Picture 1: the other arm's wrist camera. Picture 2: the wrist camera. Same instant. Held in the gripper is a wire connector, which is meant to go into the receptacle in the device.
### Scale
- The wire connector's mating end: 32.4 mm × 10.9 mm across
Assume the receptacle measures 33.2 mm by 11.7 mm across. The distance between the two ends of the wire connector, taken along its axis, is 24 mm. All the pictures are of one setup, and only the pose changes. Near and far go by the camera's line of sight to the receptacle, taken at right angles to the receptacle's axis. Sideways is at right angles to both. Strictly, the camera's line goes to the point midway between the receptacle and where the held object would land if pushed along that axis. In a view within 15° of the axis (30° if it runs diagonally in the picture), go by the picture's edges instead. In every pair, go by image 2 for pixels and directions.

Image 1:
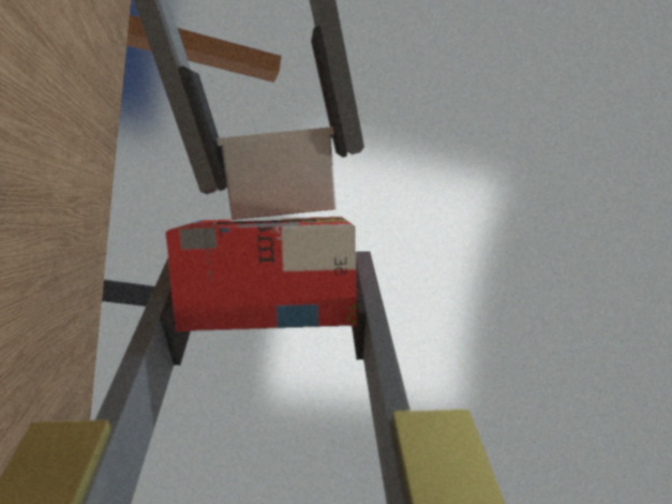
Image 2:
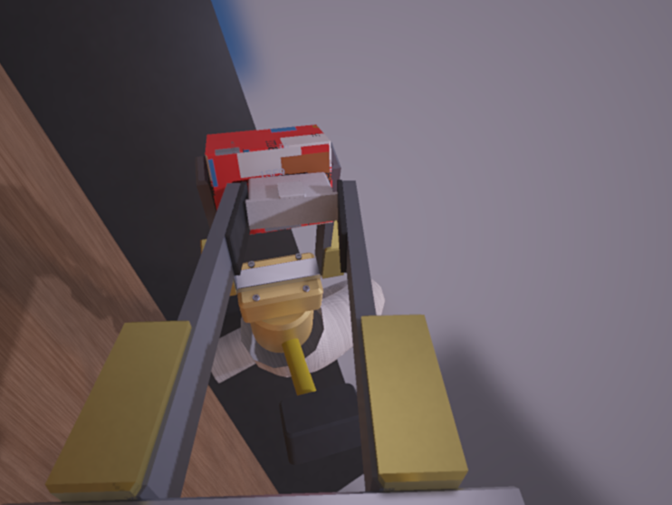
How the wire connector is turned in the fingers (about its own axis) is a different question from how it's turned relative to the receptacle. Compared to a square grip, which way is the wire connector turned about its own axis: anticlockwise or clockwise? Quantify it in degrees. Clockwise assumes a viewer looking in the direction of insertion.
0°
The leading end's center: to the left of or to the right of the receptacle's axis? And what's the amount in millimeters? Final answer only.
right, 7 mm
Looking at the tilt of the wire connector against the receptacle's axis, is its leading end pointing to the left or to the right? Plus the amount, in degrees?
right, 4°

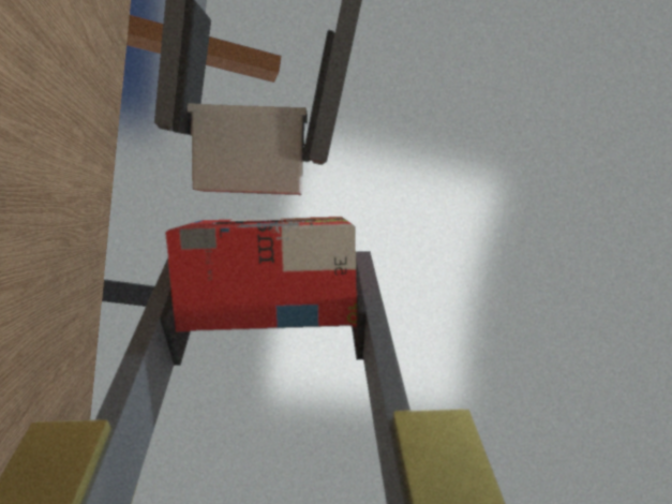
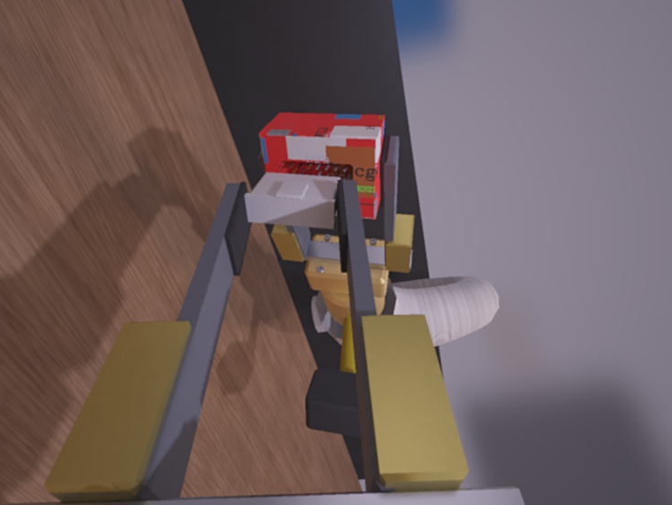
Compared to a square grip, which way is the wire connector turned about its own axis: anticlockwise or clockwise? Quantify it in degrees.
clockwise, 1°
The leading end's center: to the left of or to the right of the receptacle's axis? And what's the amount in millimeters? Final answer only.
left, 3 mm
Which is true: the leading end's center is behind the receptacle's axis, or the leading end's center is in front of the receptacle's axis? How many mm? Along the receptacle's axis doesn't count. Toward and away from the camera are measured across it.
behind, 3 mm
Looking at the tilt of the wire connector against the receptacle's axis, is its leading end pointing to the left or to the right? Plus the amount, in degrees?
left, 2°
